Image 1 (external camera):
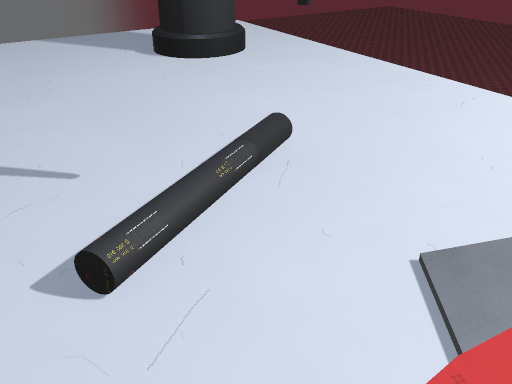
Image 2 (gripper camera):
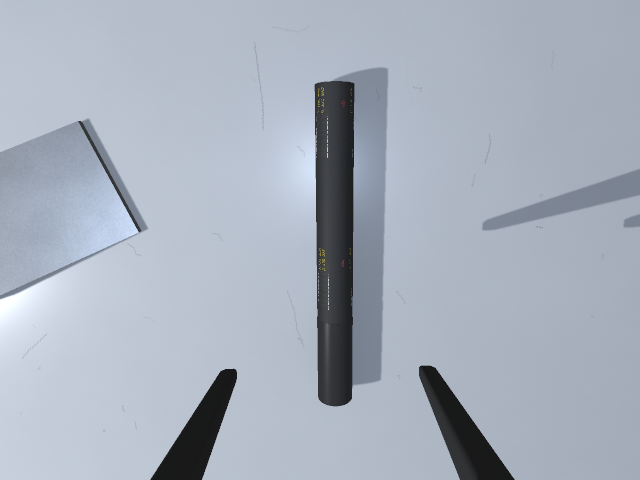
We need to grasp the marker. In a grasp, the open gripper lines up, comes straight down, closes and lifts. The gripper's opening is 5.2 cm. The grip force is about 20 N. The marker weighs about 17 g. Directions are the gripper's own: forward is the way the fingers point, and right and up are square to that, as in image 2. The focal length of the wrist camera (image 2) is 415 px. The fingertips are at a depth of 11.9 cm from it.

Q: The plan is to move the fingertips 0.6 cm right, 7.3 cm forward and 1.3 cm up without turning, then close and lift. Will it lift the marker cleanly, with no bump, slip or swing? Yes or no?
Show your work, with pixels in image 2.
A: Open fingertips: (281, 261) and (396, 258)
Their height above the table: 0.4 cm
Way in: clear.
The fingers overlap it by 1.2 cm from their tips.
Width at the pads: 1.5 cm
Once gripped, the pads press on it head-on.
Weight: about 17 g
Center of mass: (334, 253), 0.4 cm horizontally from the middle of where it's gripped
The pads can hold that.
Answer: Yes
